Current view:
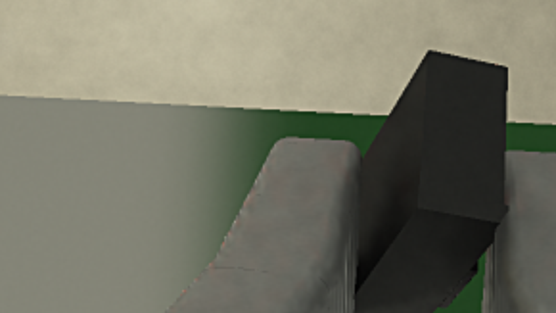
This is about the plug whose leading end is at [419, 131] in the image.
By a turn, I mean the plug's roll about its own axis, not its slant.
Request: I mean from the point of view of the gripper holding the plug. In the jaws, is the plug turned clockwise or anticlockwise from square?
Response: clockwise

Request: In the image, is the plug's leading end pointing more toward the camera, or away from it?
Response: away

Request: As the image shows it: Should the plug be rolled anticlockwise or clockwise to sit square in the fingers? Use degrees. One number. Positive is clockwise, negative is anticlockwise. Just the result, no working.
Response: -16
